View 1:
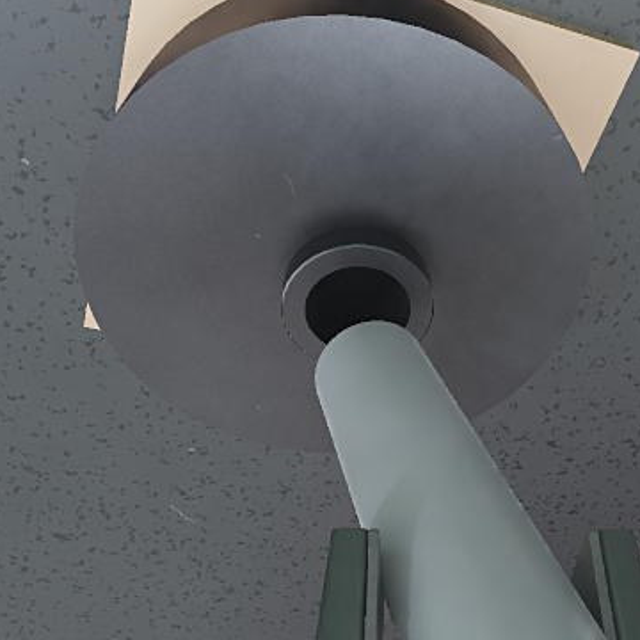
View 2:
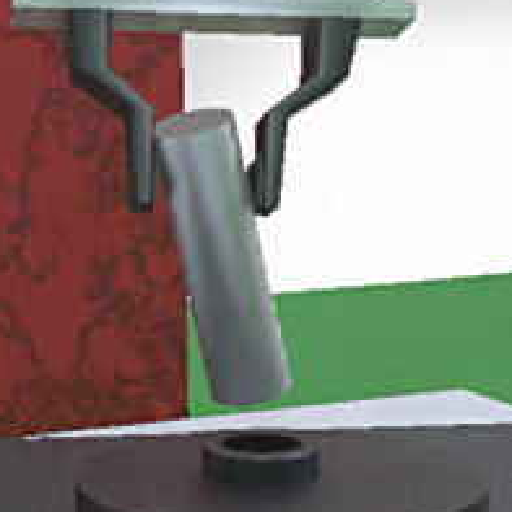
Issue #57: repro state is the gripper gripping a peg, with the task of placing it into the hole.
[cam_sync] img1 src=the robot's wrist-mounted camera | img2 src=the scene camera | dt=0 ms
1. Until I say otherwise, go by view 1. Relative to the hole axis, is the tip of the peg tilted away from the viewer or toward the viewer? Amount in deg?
away, 12 deg
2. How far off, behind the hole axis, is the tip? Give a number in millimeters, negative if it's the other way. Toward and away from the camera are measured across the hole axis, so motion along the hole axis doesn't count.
+4.4
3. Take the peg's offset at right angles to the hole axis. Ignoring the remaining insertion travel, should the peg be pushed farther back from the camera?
No.
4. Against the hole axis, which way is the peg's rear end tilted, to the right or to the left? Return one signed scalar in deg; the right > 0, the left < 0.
+12
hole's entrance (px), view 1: (357, 310)
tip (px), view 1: (370, 372)
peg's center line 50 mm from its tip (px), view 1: (451, 542)
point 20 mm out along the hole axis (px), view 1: (359, 373)
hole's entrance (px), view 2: (261, 443)
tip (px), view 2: (250, 388)
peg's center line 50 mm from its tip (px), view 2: (214, 224)
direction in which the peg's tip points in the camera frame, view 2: [0.26, 0.91, 0.32]
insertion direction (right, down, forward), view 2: [0.04, 0.99, 0.15]
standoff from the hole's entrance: 14.8 mm
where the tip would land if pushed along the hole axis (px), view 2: (251, 439)
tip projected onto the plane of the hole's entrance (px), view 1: (368, 326)
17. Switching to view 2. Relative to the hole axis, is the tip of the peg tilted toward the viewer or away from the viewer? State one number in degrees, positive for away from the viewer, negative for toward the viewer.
+13
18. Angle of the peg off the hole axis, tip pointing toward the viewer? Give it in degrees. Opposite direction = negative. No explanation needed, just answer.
-13
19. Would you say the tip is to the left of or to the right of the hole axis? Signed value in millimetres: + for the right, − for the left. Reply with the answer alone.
-2.7
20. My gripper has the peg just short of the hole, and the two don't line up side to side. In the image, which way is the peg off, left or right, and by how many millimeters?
Left, 2.7 mm
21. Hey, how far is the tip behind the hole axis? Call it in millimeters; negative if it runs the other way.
+4.1
